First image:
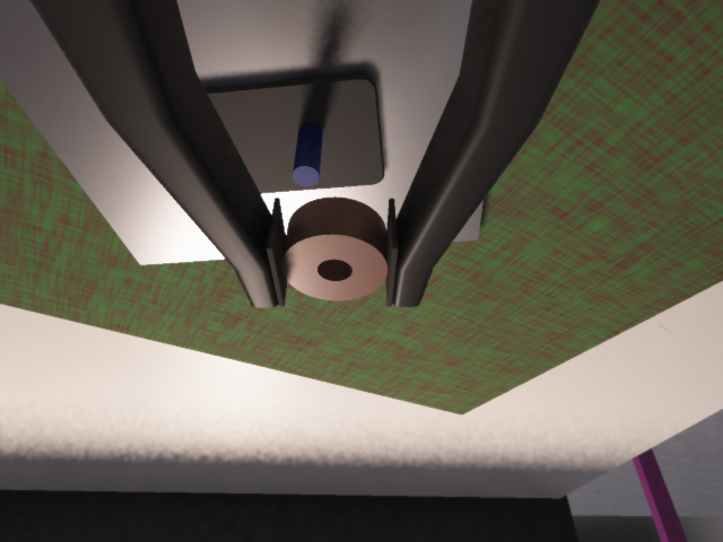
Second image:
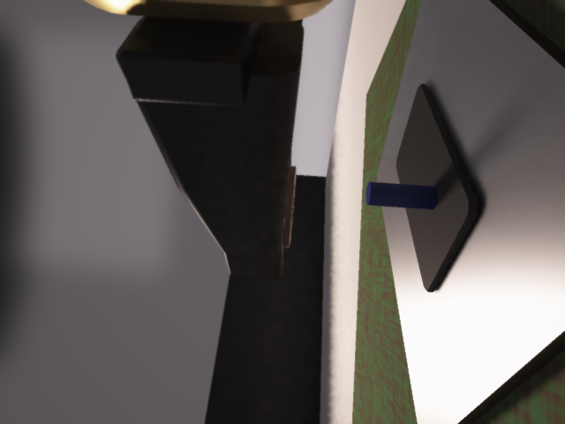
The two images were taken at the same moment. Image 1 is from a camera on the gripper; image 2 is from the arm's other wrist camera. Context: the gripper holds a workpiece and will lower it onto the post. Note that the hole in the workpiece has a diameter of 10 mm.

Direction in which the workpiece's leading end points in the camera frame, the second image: [1.00, 0.09, -0.03]
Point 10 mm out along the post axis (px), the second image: (342, 191)
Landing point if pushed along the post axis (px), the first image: (339, 171)

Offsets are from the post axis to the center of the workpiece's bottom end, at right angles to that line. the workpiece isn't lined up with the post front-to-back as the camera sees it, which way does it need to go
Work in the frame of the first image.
back, away from the camera

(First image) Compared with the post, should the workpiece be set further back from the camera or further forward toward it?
Further back
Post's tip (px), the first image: (305, 176)
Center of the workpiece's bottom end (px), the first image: (337, 232)
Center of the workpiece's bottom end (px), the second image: (292, 207)
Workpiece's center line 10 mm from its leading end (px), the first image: (335, 257)
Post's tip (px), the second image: (368, 193)
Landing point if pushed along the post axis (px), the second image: (371, 212)
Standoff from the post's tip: 29 mm
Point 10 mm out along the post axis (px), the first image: (303, 196)
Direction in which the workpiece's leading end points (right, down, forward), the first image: [0.00, -0.78, 0.63]
